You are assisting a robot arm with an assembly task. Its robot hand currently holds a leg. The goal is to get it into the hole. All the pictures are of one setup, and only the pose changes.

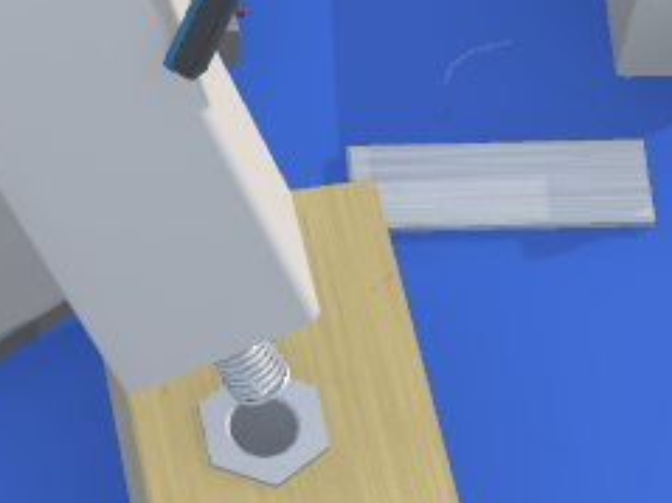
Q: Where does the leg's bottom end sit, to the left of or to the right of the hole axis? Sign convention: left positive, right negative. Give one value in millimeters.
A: 1.1
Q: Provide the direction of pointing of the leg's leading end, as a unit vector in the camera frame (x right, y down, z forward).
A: [0.42, 0.60, 0.68]

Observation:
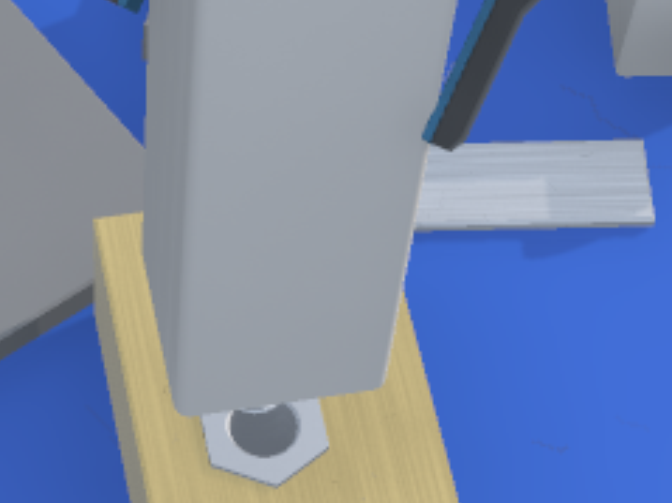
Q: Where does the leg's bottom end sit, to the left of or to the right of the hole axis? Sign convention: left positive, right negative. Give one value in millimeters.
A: 2.0
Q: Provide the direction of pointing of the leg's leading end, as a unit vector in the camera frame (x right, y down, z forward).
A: [0.02, 0.45, 0.89]

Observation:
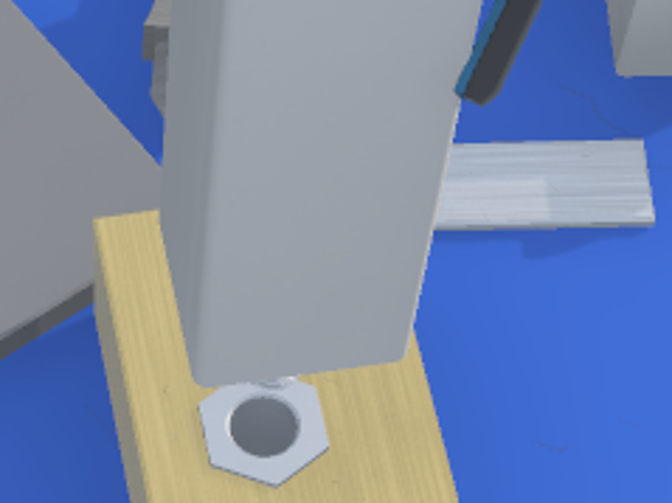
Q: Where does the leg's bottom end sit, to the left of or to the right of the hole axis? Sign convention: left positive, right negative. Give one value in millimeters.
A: -0.1
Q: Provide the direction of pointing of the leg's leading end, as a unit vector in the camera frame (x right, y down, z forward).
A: [0.01, 0.47, 0.88]

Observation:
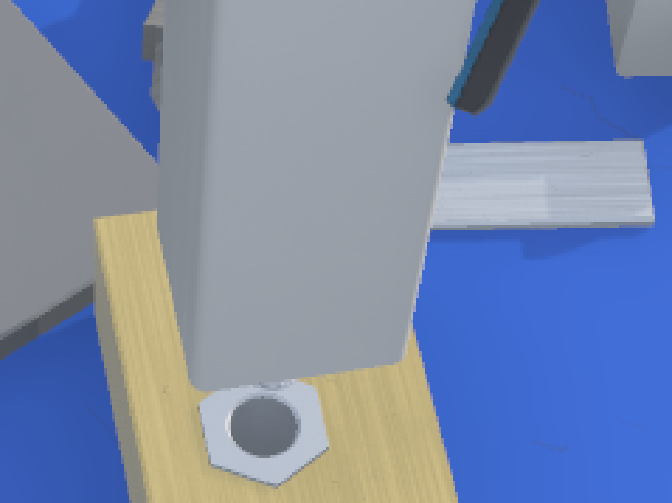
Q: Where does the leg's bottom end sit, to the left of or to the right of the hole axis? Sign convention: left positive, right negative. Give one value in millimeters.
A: 0.0
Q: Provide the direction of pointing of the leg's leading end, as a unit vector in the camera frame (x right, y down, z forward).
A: [0.02, 0.45, 0.89]
